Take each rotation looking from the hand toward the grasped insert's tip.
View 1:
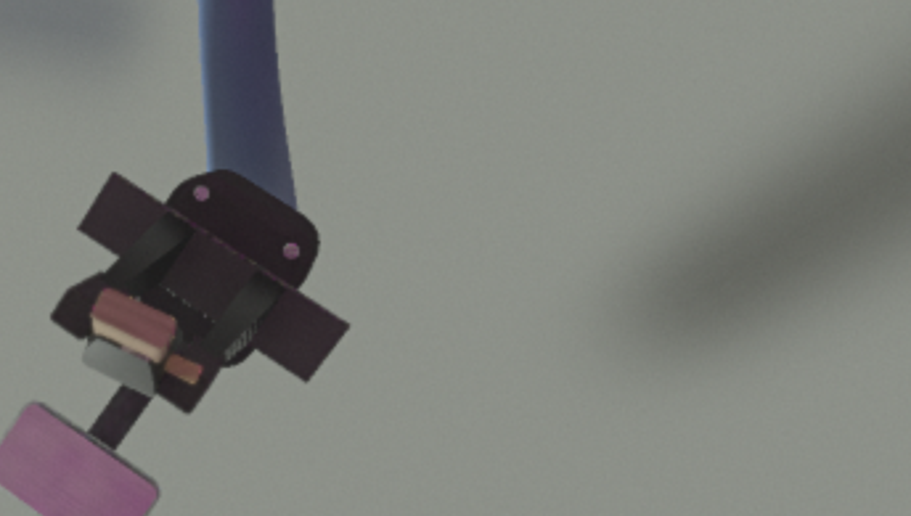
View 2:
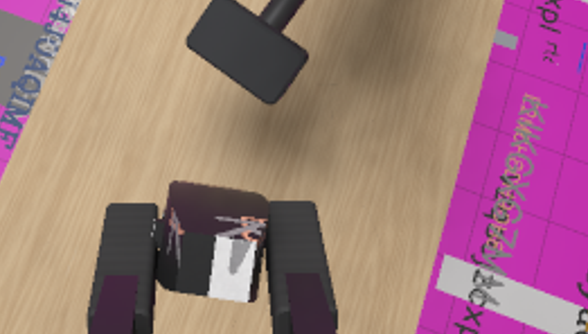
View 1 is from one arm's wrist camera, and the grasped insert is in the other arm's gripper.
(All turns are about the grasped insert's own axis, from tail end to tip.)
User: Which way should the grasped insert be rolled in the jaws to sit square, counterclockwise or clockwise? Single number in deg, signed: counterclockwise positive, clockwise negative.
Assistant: 9
